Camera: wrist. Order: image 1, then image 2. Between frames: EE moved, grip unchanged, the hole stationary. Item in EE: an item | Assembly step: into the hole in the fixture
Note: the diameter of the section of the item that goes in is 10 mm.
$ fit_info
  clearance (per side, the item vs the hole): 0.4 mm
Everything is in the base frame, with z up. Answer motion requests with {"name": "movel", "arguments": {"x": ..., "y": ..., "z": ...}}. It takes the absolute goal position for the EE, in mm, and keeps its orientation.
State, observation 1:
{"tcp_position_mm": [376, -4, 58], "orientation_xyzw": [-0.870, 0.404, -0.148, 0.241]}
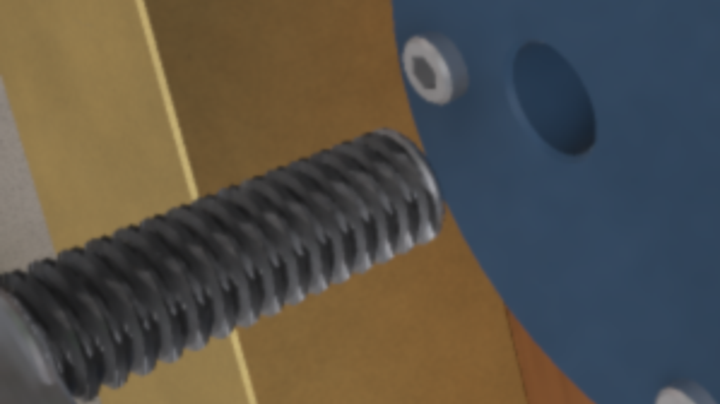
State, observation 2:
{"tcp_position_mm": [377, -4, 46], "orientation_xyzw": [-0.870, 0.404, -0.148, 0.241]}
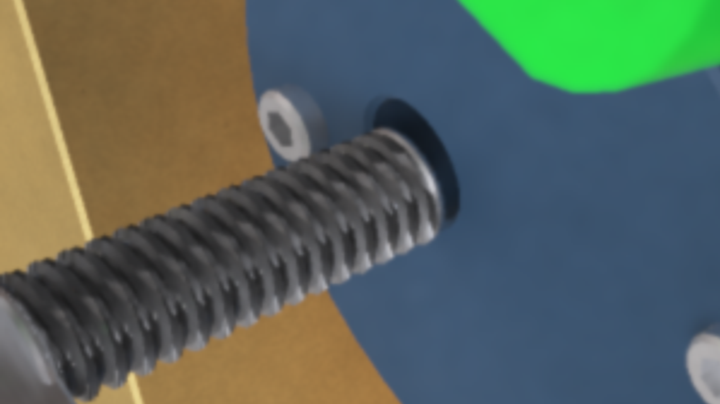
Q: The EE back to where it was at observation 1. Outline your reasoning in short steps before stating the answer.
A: Now at [377, -4, 46]
Move by [-1, 0, 12]
x: 377 - 1 = 376
y: -4 + 0 = -4
z: 46 + 12 = 58
Answer: {"name": "movel", "arguments": {"x": 376, "y": -4, "z": 58}}
